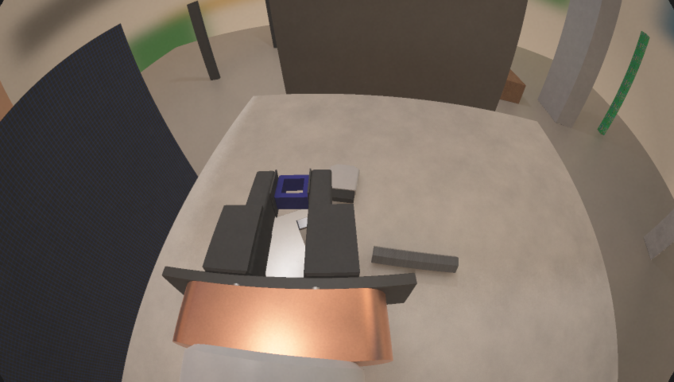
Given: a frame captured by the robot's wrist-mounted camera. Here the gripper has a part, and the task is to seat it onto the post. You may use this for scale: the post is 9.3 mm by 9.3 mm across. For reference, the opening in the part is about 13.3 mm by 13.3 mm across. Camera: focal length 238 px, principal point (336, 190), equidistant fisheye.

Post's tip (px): (303, 222)
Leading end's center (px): (295, 197)
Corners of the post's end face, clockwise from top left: (297, 220), (306, 217), (309, 225), (299, 228)
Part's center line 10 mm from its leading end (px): (293, 186)
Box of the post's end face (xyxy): [297, 217, 309, 228]
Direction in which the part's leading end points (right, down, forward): [0.01, 0.73, 0.68]
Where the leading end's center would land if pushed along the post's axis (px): (301, 217)
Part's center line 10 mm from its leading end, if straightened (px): (292, 188)
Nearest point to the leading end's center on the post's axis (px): (297, 203)
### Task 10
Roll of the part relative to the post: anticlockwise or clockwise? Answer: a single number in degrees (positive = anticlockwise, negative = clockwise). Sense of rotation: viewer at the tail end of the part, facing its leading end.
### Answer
-19
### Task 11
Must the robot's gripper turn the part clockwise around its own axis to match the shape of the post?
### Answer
No
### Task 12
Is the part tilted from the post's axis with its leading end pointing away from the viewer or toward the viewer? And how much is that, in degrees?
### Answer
Toward, 7°
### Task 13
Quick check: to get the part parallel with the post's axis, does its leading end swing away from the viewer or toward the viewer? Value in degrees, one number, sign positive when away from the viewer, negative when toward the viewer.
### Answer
+7
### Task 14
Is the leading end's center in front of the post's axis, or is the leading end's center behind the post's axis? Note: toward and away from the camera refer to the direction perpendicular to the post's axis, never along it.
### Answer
Behind
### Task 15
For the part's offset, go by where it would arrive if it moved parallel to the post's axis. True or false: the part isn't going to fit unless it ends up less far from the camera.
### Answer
True
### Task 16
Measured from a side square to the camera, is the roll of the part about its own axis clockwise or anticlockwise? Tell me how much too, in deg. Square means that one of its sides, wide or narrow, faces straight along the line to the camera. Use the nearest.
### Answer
Clockwise, 13°
